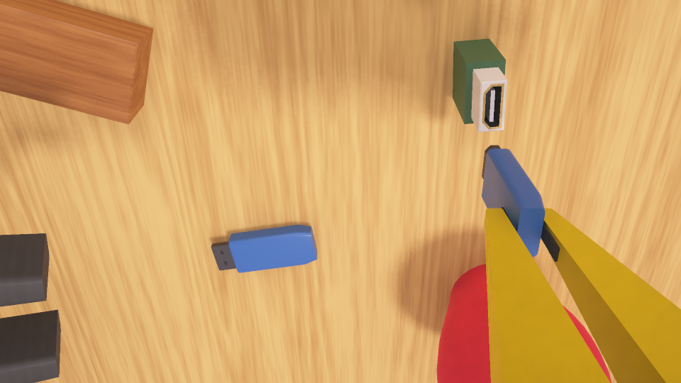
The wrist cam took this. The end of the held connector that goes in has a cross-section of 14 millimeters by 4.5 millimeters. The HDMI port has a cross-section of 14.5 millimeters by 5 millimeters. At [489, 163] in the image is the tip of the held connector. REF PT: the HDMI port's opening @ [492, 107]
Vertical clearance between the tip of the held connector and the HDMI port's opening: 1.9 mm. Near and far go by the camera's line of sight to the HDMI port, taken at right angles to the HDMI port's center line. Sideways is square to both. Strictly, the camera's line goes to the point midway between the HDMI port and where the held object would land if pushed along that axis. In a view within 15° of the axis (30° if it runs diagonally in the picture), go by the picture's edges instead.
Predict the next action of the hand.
Swing the held connector's back end 2.2 deg to the left and 3.7 deg further from the camera, pivoting on its leading end. Twist it 4.5 deg anticlockwise, as seen from its back end. Shift the held connector 9.5 mm to the right and 17.9 mm nearer to the camera. Then push it straight in.
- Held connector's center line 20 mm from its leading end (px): [504, 189]
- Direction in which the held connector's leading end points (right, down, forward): [0.00, -0.45, 0.89]
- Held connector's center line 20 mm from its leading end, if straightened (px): [503, 193]
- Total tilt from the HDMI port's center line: 4.3 deg
